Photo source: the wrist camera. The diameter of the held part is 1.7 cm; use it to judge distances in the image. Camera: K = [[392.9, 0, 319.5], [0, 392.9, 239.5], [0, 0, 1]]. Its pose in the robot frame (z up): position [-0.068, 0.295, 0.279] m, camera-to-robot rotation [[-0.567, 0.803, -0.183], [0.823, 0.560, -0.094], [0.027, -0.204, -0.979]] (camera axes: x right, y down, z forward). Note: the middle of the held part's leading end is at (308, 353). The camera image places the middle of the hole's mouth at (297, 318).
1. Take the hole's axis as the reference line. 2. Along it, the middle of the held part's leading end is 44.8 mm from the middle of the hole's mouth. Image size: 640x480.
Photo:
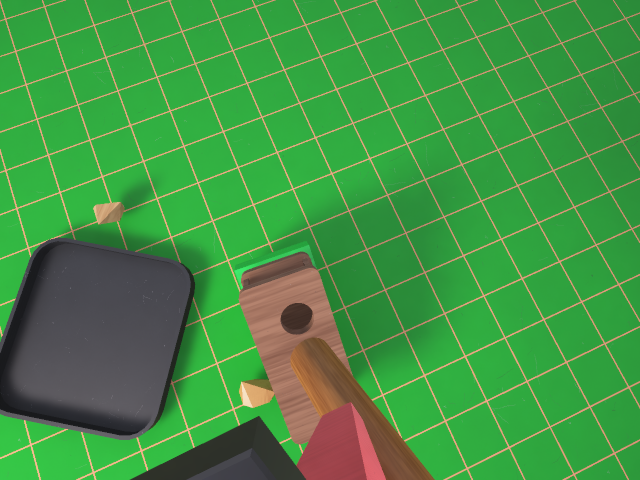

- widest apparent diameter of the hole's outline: 34 px
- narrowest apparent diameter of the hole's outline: 31 px
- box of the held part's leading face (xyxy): [293, 339, 322, 367]
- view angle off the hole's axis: 23°
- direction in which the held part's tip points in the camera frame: [-0.39, -0.28, 0.88]
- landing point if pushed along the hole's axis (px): (297, 313)
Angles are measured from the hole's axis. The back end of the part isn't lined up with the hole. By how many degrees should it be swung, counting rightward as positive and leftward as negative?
-12°
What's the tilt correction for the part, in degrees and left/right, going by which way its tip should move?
12° right
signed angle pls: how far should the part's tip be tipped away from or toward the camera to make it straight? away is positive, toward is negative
+9°
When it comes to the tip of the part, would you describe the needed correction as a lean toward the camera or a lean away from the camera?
Away
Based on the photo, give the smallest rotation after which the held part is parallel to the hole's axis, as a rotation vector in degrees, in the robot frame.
[14, 2, -4]
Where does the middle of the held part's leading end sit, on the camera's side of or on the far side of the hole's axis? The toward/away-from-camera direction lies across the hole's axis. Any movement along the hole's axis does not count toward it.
camera's side
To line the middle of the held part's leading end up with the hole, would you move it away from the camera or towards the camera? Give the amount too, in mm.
away, 2.8 mm
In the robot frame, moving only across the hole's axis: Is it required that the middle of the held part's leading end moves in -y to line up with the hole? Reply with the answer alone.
no
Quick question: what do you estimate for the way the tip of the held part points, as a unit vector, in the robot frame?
[-0.16, -0.55, -0.82]
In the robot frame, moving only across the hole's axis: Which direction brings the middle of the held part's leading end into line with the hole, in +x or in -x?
+x
